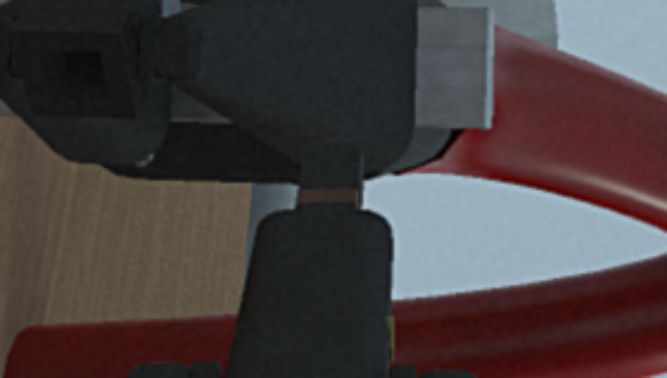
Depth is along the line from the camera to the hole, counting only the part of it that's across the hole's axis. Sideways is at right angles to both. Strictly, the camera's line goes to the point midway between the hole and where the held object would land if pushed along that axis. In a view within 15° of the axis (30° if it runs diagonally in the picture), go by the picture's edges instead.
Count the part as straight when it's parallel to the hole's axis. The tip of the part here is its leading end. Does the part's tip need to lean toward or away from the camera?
It needs to lean toward the camera.
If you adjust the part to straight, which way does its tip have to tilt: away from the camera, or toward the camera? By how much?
Toward the camera, 3.9 degrees
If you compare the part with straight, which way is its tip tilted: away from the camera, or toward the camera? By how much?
Away from the camera, 3.9 degrees
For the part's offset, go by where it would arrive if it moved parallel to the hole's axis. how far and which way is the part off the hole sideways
32.3 mm right
